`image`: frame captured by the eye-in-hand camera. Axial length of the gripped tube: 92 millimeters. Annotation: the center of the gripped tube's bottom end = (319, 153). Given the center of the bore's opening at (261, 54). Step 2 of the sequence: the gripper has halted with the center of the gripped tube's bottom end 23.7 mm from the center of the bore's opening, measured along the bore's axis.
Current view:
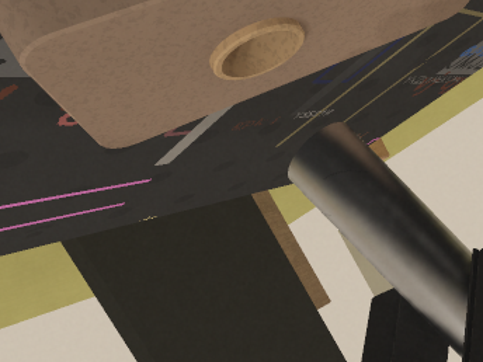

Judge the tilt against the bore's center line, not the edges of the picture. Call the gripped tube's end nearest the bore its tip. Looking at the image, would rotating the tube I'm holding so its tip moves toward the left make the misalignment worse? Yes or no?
Yes
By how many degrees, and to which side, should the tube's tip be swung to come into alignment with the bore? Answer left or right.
15.1 degrees, right
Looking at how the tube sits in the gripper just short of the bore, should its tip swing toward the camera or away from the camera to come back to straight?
Its tip should swing 12.0° toward the camera.
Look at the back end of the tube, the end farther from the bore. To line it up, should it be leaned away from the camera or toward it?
Away
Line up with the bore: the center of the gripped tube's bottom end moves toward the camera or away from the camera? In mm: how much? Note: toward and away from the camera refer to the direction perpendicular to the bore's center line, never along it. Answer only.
Away, 0.8 mm
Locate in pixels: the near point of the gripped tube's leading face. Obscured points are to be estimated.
(309, 138)
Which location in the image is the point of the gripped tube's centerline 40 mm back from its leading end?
(445, 283)
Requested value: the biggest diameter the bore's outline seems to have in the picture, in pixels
83 px
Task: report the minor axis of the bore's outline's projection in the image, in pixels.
34 px
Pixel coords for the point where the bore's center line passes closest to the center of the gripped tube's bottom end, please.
(316, 155)
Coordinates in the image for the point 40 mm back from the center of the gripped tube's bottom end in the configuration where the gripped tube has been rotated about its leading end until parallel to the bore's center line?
(406, 312)
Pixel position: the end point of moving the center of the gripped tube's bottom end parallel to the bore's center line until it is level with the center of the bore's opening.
(264, 51)
